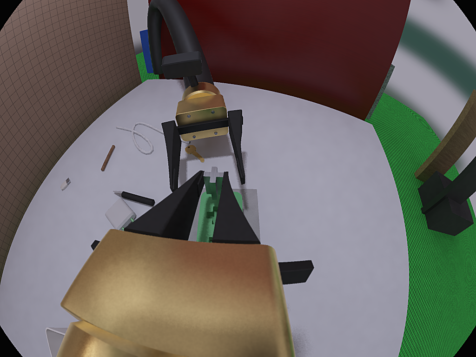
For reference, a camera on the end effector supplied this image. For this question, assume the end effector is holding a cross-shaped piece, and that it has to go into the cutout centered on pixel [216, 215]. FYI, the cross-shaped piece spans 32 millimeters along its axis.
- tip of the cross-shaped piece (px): x=215, y=192
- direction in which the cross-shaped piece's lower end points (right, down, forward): [-0.05, 0.59, 0.81]
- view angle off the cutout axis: 24°
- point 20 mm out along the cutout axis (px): x=214, y=207
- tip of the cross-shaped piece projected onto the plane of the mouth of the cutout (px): x=216, y=197

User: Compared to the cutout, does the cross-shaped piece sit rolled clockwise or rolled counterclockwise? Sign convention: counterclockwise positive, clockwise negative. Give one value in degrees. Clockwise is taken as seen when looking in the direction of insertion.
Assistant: -2

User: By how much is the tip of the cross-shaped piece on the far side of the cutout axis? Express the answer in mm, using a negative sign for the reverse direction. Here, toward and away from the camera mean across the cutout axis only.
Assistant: 21.6

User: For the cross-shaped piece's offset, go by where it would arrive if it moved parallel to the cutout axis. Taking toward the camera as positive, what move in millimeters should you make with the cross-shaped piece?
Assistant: 21.6 mm

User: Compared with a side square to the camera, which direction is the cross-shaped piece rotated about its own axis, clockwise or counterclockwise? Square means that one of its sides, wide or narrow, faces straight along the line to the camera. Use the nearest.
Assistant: clockwise
